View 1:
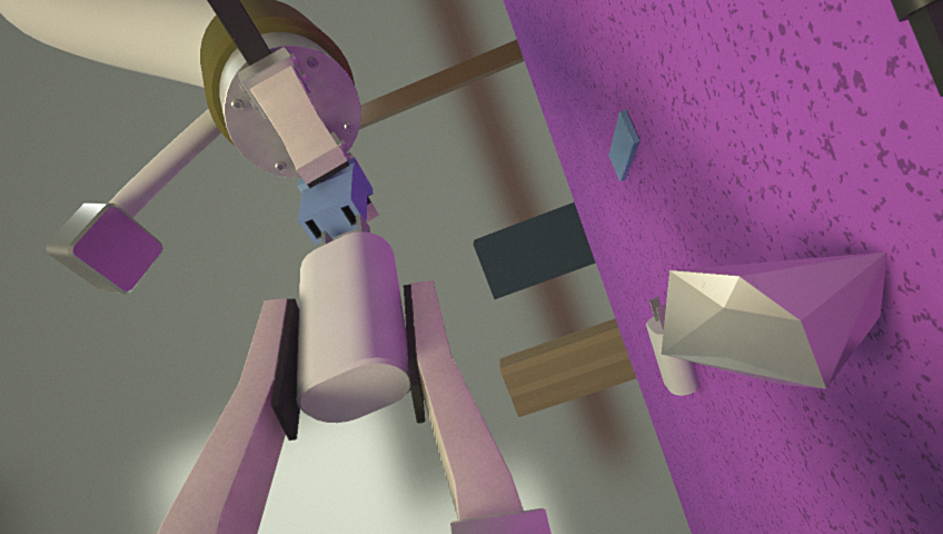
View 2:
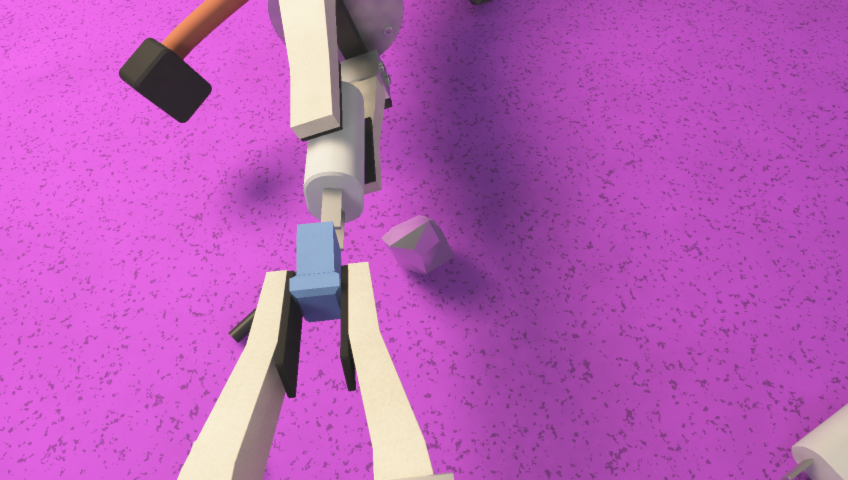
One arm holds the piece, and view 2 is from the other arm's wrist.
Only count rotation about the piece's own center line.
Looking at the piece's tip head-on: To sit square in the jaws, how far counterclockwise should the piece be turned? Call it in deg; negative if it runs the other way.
21

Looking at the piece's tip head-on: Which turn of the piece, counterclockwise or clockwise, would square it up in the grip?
counterclockwise

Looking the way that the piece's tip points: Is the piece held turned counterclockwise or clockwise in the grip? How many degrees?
counterclockwise, 21°

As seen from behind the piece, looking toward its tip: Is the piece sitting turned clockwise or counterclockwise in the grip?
counterclockwise
